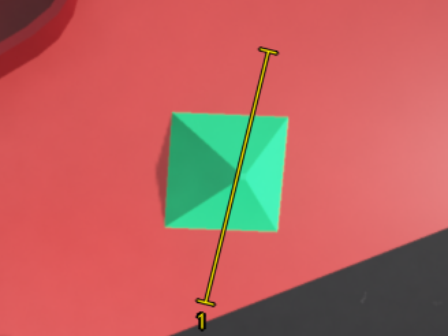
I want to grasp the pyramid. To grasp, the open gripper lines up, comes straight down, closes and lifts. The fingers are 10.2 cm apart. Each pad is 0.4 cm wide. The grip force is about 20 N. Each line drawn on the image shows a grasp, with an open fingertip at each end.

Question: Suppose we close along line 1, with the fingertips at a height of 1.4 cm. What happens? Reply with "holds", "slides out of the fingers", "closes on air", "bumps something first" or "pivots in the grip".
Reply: slides out of the fingers
